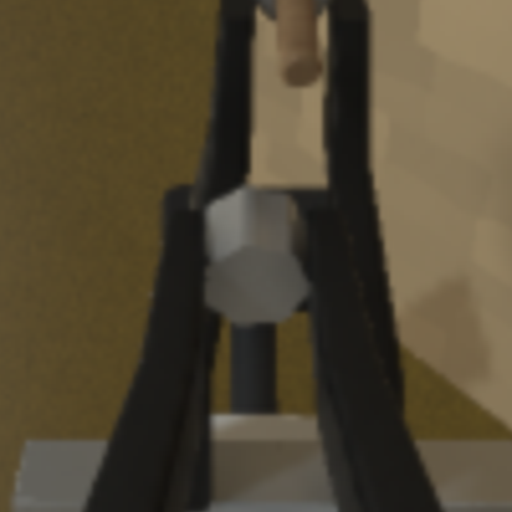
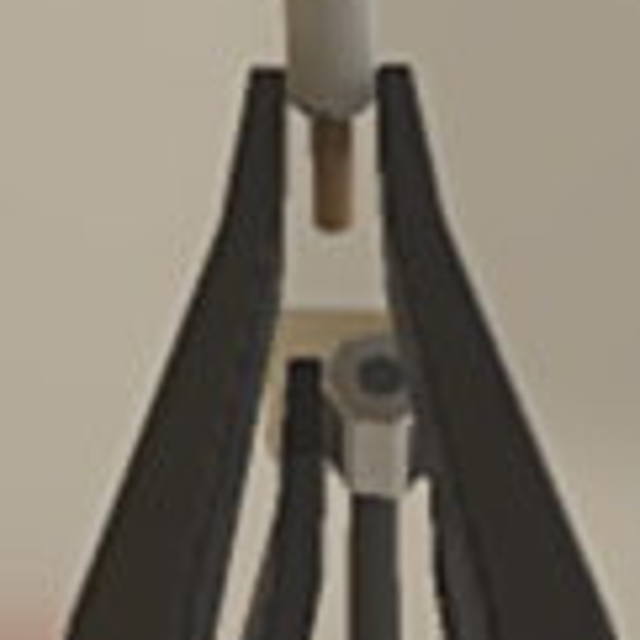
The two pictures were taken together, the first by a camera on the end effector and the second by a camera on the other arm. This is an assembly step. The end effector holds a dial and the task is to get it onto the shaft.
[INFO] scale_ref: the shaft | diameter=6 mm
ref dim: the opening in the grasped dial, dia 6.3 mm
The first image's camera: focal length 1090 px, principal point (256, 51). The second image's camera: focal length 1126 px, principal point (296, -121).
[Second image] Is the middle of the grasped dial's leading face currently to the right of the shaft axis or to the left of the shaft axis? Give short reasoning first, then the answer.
Leading end at (380, 375), shaft at (332, 224)
Gap along the axis ≈ 1.2 mm
Pushed straight on, it lands at (380, 368)
Its miss has a component of 47.0 px to the right
Scale that way ≈ 7.43 px/mm
Offset = 47.0 / 7.43 = 6.3 mm
Final answer: right
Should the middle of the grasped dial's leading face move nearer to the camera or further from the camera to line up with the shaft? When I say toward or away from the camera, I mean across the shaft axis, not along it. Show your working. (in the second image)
Leading end at (380, 375), shaft at (332, 224)
Gap along the axis ≈ 1.2 mm
Pushed straight on, it lands at (380, 368)
Its miss has a component of 142.4 px nearer to the camera
Scale that way ≈ 5.62 px/mm
Offset = 142.4 / 5.62 = 25.3 mm
Final answer: further
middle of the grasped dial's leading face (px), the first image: (254, 224)
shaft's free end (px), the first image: (301, 73)
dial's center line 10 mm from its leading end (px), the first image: (255, 271)
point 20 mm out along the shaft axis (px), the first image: (309, 162)
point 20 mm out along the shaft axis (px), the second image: (334, 324)
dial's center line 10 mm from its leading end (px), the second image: (380, 430)
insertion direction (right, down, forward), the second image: [-0.03, -0.90, -0.43]
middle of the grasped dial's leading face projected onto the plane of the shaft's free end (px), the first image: (254, 218)
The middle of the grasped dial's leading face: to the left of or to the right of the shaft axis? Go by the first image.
left
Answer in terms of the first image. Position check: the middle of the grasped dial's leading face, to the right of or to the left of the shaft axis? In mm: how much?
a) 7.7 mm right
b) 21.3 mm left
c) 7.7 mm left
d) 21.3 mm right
c
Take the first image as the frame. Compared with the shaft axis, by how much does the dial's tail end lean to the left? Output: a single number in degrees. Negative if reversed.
0
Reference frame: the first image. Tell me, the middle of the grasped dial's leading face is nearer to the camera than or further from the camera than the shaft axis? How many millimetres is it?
further, 25.0 mm
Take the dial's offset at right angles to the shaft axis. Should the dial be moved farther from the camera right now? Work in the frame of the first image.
No
